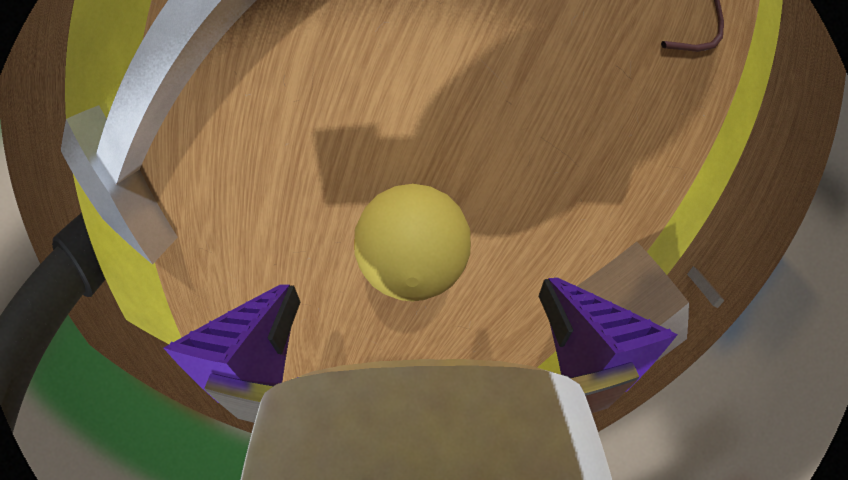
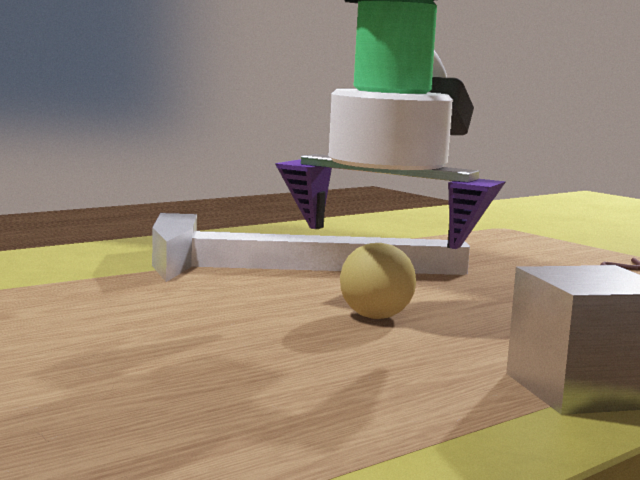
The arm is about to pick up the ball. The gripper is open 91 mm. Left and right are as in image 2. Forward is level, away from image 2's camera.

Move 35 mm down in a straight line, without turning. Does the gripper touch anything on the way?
No
